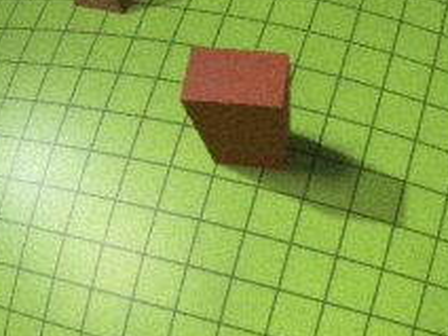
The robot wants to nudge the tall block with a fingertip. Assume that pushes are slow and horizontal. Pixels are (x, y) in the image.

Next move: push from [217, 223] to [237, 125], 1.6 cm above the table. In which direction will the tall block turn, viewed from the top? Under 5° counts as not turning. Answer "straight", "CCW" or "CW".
CW
